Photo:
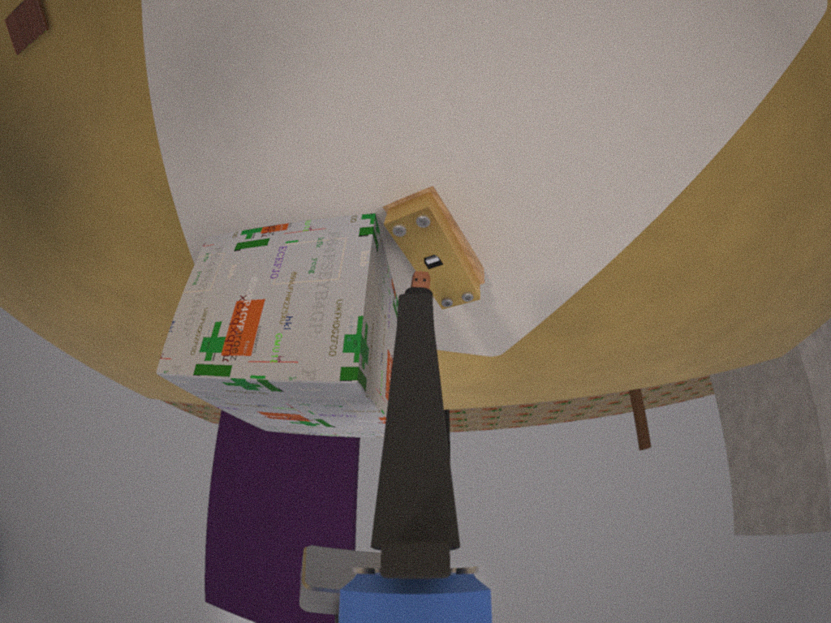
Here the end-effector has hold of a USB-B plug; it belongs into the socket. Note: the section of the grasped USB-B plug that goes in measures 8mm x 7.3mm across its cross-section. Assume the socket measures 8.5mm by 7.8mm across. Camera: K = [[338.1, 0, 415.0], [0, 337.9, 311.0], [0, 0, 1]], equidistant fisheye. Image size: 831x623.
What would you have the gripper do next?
Swing the USB-B plug's tail end 2 degrees away from the camera, pivoting on its tip. Twist it 28 degrees counterclockwise, as seen from its tail end. Shift the USB-B plug 0.004 m right and 0.007 m away from the camera. Then slide it straight in.

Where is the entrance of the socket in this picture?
[432, 261]

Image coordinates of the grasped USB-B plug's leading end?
[421, 277]

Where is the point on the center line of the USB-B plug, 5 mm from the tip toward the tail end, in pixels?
[420, 285]

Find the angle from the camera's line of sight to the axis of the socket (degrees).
41

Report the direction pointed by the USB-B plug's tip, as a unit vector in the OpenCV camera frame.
[0.10, -0.73, 0.67]

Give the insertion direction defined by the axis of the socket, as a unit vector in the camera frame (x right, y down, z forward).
[0.10, -0.76, 0.65]

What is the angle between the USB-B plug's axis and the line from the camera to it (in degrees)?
42

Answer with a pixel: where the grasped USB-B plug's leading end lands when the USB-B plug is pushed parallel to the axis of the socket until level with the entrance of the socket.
[424, 249]

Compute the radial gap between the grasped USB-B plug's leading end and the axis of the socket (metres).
0.009
